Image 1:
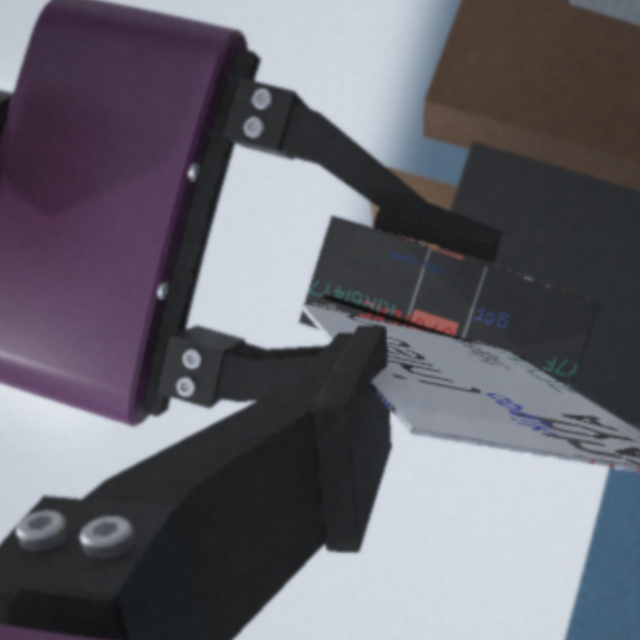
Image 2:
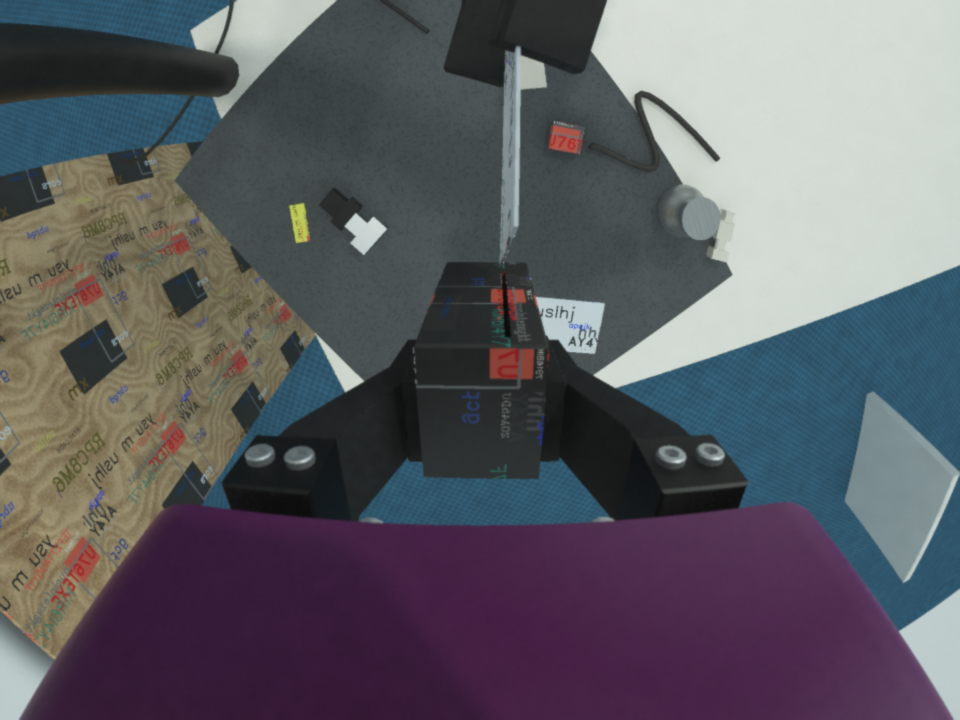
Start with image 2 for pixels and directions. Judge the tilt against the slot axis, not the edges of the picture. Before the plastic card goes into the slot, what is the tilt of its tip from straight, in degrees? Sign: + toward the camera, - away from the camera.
+24°
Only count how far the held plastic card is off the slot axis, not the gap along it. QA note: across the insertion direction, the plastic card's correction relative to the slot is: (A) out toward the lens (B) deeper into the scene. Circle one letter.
B
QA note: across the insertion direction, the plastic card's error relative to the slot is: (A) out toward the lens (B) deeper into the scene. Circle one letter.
A
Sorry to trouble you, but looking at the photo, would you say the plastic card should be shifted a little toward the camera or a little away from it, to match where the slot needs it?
away
